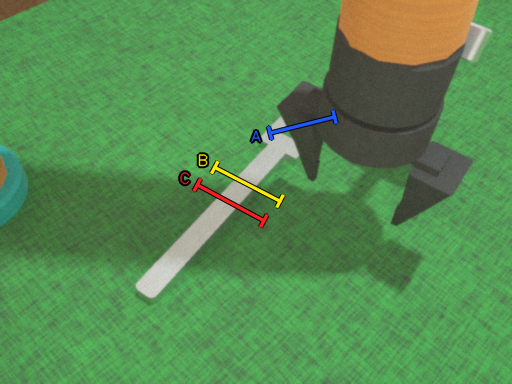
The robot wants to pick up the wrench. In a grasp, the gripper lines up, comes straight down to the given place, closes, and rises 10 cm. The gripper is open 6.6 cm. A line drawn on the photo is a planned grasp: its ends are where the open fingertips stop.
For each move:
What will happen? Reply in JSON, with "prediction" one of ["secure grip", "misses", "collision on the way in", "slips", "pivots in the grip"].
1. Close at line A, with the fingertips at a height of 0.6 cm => {"prediction": "collision on the way in"}
